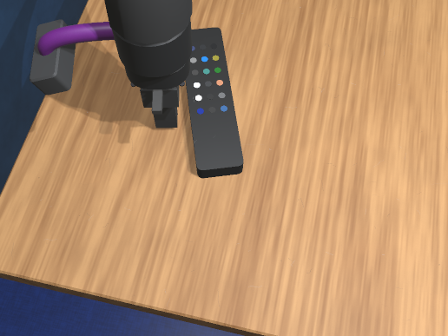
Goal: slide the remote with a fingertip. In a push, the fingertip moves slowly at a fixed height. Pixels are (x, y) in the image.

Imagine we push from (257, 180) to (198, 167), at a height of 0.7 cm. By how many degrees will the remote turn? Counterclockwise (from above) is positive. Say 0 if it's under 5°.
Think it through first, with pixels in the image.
In the image, it goes mostly left.
The center of mass is at (209, 98).
The push's line passes below the center of mass.
Pushing left, below the center of mass, turns it clockwise.
Answer: -22
